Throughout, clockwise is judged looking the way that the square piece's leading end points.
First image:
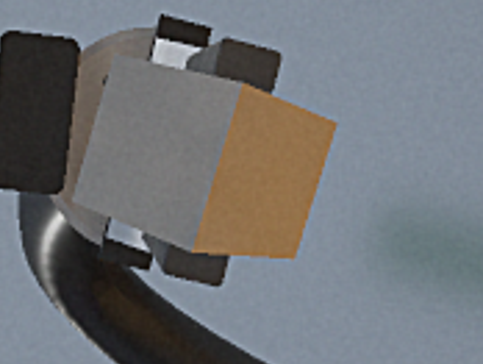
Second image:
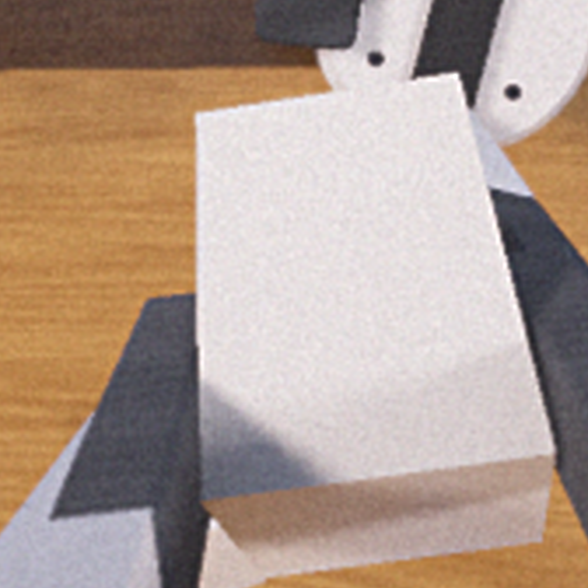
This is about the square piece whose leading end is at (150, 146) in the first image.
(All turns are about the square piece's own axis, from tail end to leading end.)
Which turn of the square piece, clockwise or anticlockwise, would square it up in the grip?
Clockwise
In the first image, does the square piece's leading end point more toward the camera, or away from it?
Toward
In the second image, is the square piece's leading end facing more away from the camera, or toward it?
Away
